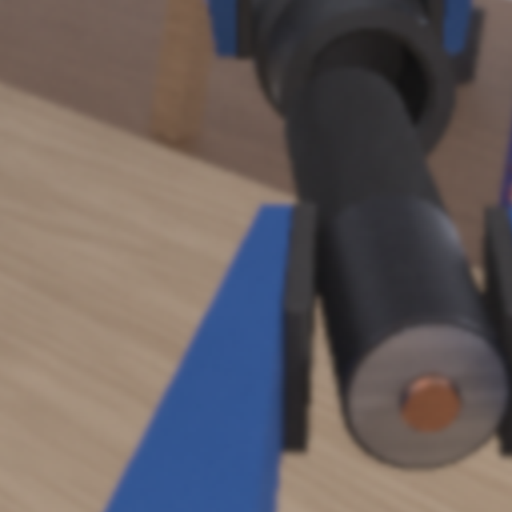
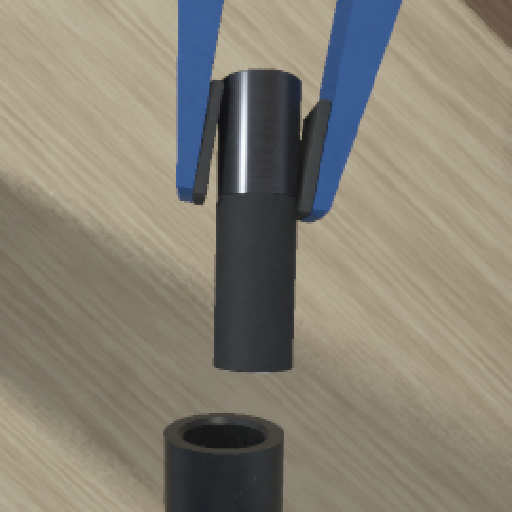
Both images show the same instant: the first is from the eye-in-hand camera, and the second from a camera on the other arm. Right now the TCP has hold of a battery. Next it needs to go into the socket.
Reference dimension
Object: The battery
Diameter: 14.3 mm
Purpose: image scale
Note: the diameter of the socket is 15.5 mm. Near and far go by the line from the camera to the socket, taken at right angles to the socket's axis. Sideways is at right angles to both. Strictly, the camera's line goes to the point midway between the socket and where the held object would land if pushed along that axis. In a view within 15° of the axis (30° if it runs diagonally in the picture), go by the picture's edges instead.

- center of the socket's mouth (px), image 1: (369,95)
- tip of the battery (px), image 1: (344,123)
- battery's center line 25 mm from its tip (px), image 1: (378,234)
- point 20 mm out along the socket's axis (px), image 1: (400,147)
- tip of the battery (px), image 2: (252,368)
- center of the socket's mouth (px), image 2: (223,431)
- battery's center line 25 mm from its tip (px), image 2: (256,228)
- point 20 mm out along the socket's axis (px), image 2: (224,326)
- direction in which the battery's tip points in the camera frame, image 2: [-0.02, 0.99, 0.11]
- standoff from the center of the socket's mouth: 12 mm
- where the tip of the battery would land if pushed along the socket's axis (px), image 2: (251,432)
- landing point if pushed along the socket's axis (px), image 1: (329,92)

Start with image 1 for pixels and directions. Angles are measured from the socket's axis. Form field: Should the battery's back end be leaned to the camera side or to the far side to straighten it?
The back end should be leaned 6° to the camera side.

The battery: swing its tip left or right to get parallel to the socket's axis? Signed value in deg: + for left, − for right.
4

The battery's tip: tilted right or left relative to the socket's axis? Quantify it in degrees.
4 degrees right

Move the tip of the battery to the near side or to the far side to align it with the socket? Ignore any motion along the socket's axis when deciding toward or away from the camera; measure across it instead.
far side

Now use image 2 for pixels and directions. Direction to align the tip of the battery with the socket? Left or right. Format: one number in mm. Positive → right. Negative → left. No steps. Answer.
-5

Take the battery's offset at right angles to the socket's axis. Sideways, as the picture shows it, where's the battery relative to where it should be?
Too far right
